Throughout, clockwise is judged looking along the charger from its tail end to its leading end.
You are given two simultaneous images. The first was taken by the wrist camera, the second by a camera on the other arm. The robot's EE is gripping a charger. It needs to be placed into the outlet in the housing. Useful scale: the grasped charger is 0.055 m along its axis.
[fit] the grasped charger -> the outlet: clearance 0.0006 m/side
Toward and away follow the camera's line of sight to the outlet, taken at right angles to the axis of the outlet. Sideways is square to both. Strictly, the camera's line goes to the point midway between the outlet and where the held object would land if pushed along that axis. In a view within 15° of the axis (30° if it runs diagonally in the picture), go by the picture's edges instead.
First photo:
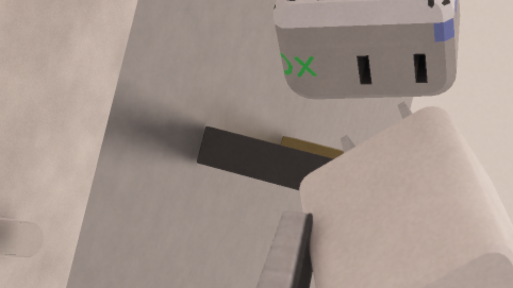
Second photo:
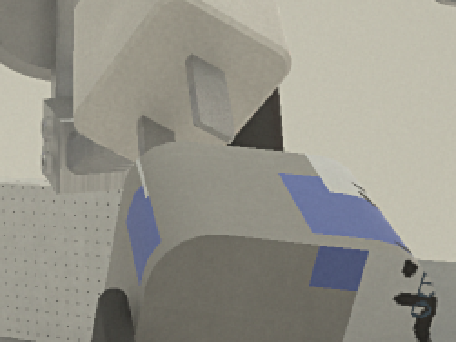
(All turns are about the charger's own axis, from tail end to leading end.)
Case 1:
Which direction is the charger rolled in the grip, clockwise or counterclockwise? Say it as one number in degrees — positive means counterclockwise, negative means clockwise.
31
